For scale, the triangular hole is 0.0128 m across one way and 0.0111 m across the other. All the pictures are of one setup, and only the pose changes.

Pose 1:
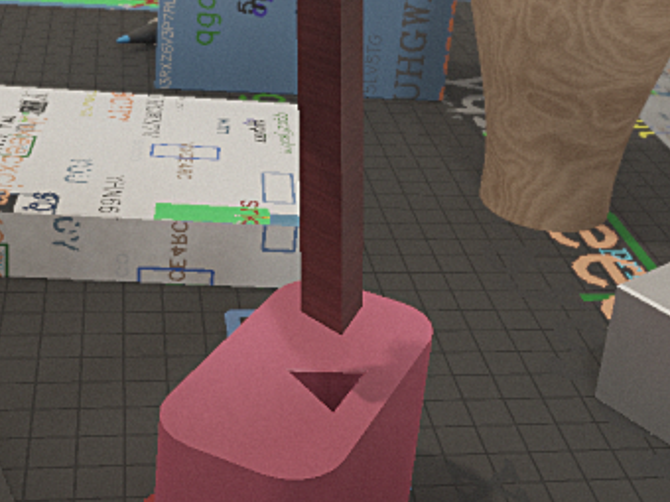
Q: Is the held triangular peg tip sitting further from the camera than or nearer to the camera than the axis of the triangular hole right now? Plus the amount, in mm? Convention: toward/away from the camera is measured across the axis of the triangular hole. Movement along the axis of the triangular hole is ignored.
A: 0.3 mm further

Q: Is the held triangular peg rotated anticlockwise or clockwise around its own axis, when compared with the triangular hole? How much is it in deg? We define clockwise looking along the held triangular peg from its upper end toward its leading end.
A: 4 degrees anticlockwise

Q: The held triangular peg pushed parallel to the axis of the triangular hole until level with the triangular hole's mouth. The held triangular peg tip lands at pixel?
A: (328, 382)

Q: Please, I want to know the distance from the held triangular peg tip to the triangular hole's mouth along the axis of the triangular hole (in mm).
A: 11.7

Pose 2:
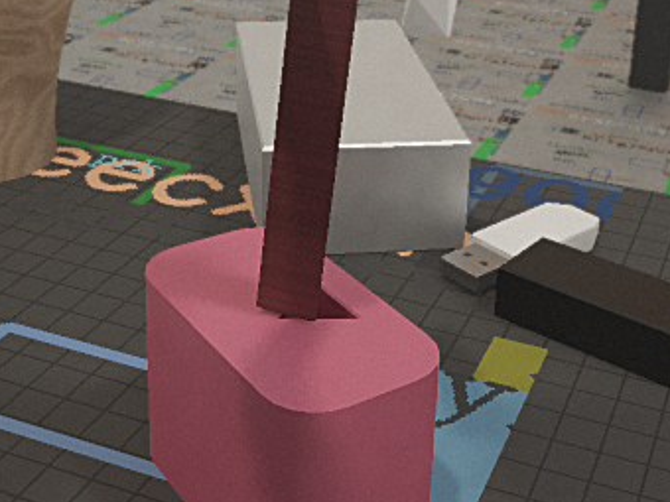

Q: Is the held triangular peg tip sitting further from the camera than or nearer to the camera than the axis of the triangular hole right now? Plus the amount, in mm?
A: 1.7 mm nearer

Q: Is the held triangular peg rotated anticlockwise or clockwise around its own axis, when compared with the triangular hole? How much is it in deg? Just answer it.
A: 19 degrees clockwise

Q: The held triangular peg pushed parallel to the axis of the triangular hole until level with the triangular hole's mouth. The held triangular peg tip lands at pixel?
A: (291, 310)

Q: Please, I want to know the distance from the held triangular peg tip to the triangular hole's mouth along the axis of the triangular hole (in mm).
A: 0.5

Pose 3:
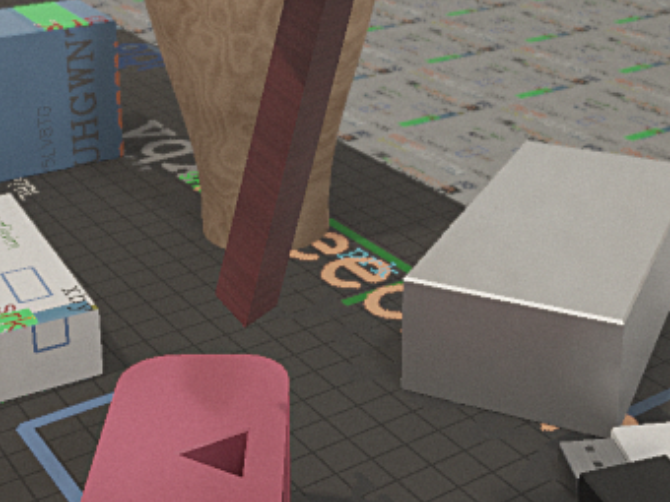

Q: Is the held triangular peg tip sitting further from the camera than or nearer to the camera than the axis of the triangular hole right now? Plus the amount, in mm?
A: 4.4 mm further

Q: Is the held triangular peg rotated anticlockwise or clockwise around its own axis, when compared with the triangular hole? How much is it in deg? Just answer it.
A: 27 degrees clockwise

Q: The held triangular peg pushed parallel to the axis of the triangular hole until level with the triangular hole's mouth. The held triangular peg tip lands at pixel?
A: (248, 434)

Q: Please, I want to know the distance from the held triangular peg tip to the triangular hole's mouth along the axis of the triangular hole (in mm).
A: 22.7

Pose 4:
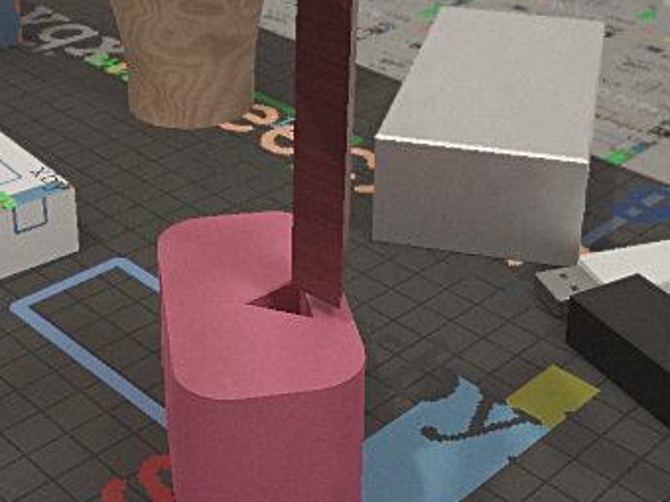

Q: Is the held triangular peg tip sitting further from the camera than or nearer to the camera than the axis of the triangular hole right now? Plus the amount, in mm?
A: 2.9 mm nearer

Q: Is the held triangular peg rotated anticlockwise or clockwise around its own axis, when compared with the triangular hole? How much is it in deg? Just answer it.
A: 18 degrees clockwise

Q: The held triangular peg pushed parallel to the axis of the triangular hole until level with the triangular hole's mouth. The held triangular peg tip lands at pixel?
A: (325, 307)

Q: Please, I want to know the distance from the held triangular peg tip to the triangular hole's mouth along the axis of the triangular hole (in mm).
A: 3.0

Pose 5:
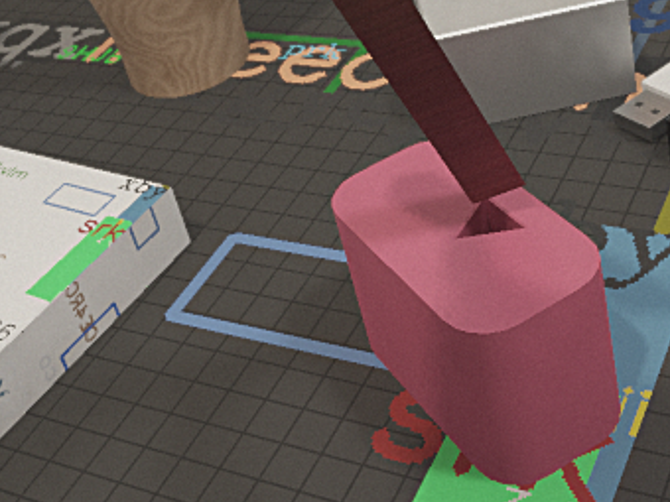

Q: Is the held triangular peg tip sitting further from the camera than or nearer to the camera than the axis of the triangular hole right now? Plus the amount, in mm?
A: 1.5 mm further

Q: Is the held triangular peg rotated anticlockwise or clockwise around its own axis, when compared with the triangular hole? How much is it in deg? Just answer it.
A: 1 degree anticlockwise

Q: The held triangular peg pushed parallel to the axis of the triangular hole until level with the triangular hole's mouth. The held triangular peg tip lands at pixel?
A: (502, 211)

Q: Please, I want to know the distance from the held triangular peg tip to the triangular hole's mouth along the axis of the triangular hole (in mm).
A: 6.5

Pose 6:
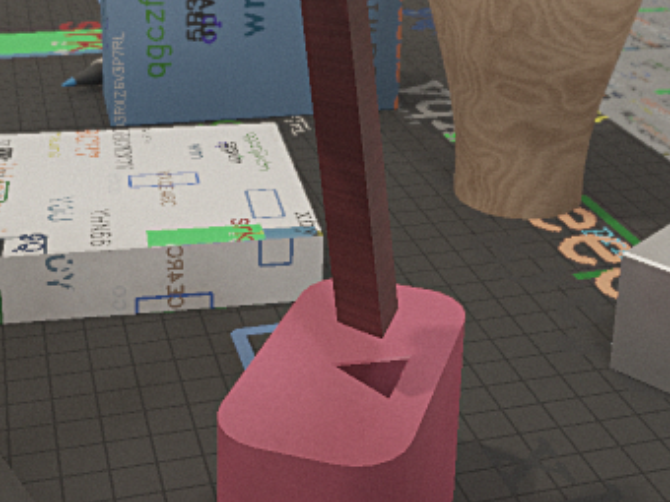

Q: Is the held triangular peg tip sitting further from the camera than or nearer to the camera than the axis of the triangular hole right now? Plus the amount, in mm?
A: 2.9 mm nearer

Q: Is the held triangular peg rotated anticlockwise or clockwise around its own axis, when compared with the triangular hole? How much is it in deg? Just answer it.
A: 1 degree anticlockwise

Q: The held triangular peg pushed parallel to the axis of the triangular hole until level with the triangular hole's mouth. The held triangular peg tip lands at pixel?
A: (371, 381)

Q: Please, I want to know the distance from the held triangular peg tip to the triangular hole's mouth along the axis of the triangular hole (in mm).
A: 10.0

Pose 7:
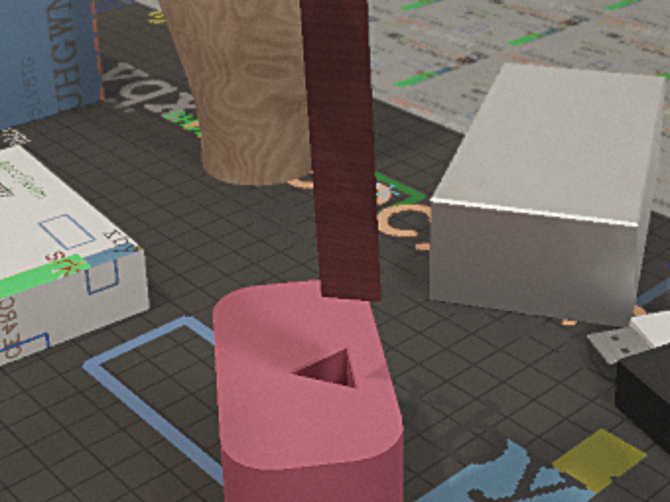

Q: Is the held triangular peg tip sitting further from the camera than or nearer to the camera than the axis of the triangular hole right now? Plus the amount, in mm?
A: 7.2 mm nearer

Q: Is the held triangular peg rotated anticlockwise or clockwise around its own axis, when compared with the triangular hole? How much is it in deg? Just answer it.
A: 10 degrees anticlockwise

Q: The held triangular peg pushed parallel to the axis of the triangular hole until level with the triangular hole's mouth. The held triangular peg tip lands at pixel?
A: (357, 391)

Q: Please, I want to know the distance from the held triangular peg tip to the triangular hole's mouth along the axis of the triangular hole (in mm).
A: 20.3

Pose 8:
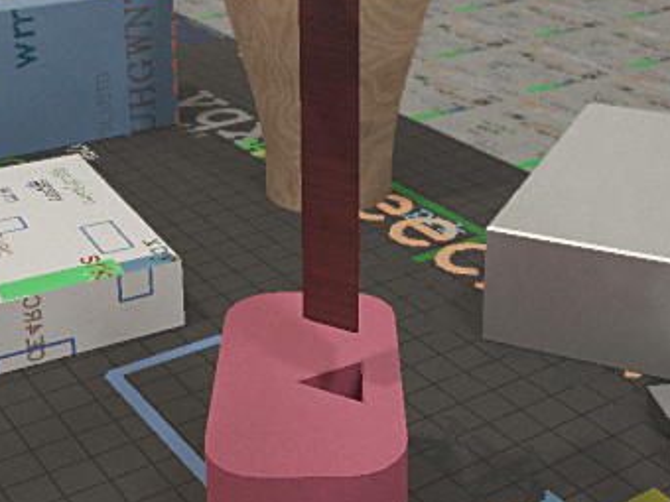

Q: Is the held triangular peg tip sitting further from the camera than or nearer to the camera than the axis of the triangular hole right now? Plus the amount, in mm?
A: 0.0 mm

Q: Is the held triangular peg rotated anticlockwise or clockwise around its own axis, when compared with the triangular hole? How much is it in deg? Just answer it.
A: 0 degrees

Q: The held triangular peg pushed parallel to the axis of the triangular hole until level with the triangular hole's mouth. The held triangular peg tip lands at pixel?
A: (340, 379)

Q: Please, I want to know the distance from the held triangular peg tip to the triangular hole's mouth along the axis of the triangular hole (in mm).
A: 10.9
